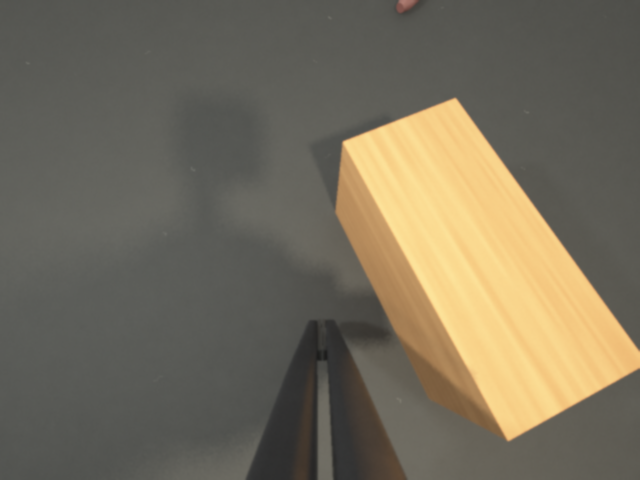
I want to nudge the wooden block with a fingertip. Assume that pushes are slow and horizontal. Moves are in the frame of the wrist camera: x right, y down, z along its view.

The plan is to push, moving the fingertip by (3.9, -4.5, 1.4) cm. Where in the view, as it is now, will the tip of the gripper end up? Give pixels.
(391, 236)

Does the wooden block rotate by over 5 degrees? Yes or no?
Yes

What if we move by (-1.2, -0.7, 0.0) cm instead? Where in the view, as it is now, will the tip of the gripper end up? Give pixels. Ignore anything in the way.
(298, 310)
